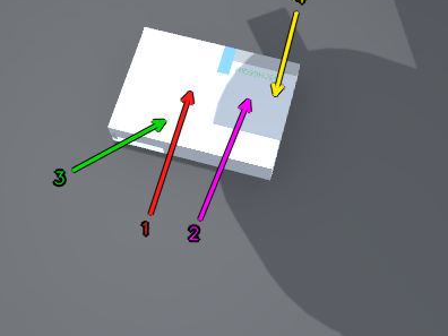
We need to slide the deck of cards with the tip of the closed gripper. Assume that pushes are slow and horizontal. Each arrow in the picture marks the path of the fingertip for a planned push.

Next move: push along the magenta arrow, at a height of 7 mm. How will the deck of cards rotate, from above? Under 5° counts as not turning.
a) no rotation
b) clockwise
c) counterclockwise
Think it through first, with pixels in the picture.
The push goes from (200, 219) to (248, 100).
In the picture, it goes mostly up.
The center of mass is at (206, 102).
The push's line passes right of the center of mass.
Pushing up, right of the center of mass, turns it counterclockwise.
Answer: c
